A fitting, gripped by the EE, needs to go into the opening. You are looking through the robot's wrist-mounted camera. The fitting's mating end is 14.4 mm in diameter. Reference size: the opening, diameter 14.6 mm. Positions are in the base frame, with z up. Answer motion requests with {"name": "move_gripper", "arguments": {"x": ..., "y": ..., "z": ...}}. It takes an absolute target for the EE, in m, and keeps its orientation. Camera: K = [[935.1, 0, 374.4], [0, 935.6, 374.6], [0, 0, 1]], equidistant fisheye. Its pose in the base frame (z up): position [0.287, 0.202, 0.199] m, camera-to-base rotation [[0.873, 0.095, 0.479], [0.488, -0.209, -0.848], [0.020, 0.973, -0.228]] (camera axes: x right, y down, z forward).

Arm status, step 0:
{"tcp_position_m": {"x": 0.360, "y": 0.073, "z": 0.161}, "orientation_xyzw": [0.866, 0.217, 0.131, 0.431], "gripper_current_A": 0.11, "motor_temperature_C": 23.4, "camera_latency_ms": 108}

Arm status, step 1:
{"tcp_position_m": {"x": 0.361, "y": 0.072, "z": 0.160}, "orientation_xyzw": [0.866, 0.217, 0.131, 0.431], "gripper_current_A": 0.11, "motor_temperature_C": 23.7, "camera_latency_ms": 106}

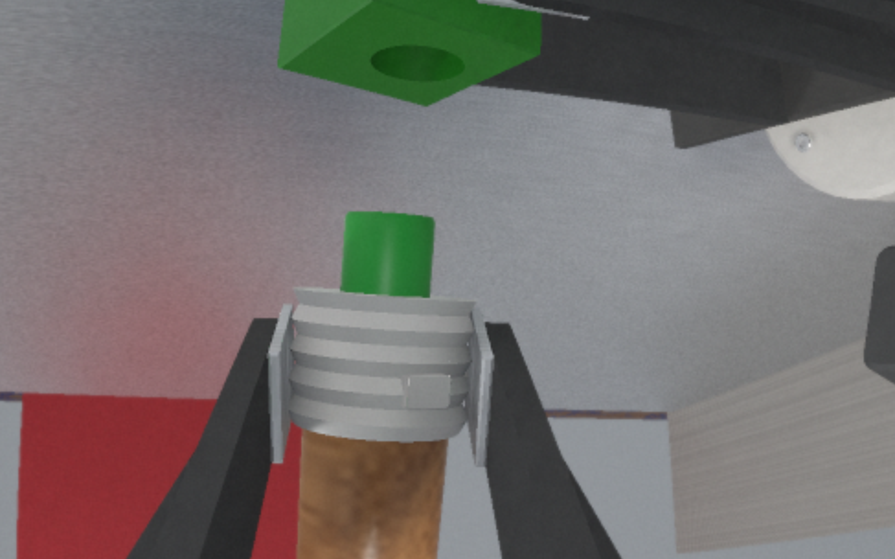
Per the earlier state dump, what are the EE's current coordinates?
{"x": 0.361, "y": 0.072, "z": 0.160}
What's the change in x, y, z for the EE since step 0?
{"x": 0.001, "y": -0.001, "z": -0.001}
